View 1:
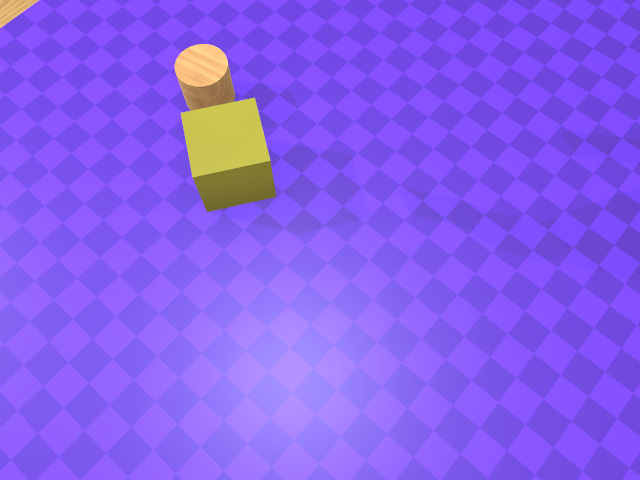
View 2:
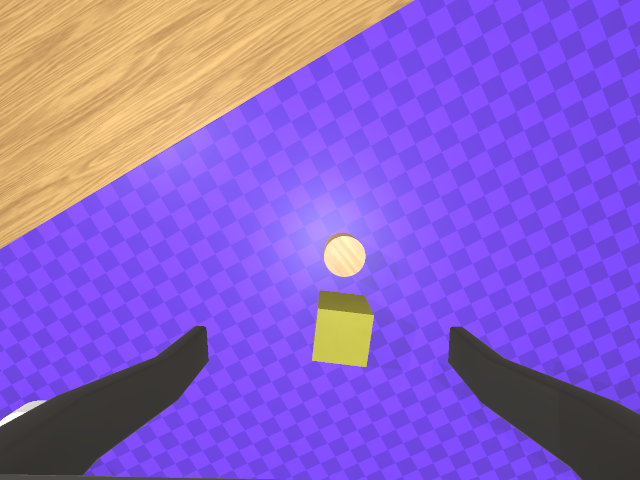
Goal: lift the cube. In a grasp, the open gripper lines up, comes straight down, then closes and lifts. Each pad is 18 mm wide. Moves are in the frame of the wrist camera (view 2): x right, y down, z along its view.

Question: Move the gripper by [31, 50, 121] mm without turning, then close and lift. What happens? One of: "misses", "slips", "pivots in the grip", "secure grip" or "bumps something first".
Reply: secure grip

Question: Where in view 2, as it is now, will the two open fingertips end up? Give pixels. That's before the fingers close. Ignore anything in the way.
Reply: [298, 341] and [413, 341]

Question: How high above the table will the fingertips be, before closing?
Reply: 42 mm

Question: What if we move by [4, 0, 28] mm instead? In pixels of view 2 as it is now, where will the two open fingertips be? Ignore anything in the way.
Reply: [237, 323] and [429, 323]

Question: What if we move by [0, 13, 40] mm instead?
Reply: [237, 337] and [413, 338]

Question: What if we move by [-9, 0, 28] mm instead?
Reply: [214, 323] and [405, 323]

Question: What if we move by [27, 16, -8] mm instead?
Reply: [261, 391] and [525, 393]

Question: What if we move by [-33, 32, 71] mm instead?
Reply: [208, 345] and [353, 346]

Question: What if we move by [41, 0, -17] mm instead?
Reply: [294, 364] and [583, 365]

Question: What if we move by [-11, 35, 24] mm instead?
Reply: [208, 388] and [405, 389]

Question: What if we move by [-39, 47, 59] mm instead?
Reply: [192, 374] and [347, 375]
